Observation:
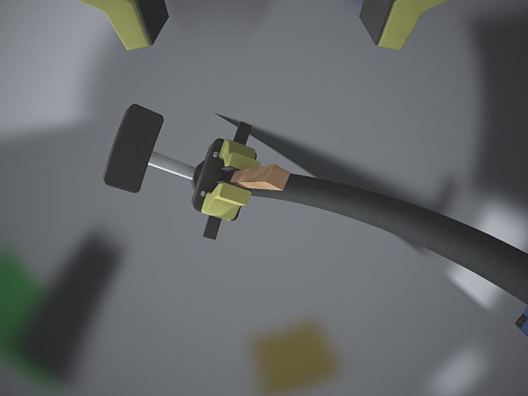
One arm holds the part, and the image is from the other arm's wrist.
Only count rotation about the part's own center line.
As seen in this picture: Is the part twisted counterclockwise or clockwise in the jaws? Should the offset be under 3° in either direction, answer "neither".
Clockwise
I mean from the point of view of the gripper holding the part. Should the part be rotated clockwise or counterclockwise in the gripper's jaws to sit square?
Clockwise
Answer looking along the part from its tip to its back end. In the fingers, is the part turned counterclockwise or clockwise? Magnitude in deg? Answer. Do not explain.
Clockwise, 7°
